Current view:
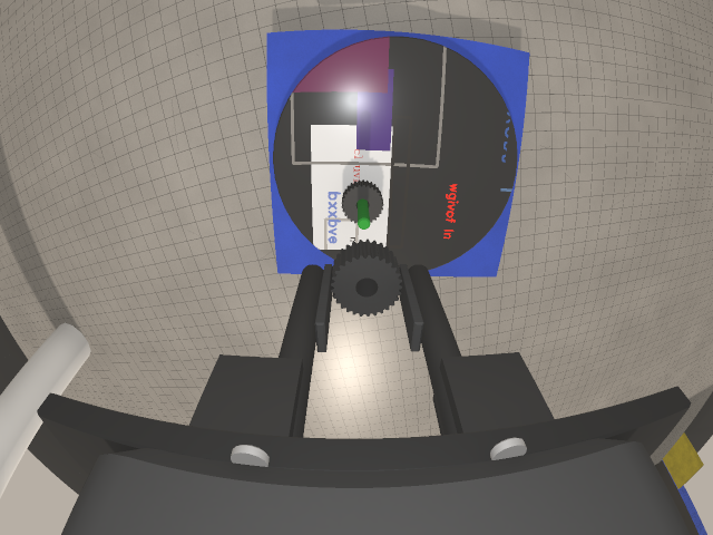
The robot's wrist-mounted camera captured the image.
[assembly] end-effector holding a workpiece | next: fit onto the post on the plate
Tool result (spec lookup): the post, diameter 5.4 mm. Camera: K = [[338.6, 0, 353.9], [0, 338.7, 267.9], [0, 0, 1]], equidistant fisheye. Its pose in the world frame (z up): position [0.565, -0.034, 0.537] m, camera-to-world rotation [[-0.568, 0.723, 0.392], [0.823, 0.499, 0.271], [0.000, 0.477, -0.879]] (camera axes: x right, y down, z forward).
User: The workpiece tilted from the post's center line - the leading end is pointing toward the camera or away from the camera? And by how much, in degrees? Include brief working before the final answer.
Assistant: Leading end at (365, 269)
10 mm back along its center line: (366, 285)
If it were straight, that would be at (366, 285)
The difference has a component of 0.0 px away from the camera
At about 2.88 px/mm, that's 0.0 / 2.88 = 0.0 mm
Its tail end leans asin(0.0 / 10) = 0° that way
Answer: 0°
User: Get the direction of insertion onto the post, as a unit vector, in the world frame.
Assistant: [0.00, 0.00, -1.00]
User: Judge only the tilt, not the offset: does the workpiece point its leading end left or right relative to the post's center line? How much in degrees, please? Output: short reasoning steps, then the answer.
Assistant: Leading end at (365, 269)
10 mm back along its center line: (366, 285)
If it were straight, that would be at (366, 285)
The difference has a component of 0.1 px right
At about 3.37 px/mm, that's 0.1 / 3.37 = 0.0 mm
Its tail end leans asin(0.0 / 10) = 0° that way
Answer: 0°
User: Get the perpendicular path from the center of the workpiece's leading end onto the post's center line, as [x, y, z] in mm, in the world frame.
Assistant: [-0.4, 0.4, 0.0]
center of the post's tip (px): (364, 224)
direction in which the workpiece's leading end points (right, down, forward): [0.00, -0.48, 0.88]
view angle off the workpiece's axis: 29°
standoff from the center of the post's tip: 40.0 mm
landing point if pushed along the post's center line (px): (362, 224)
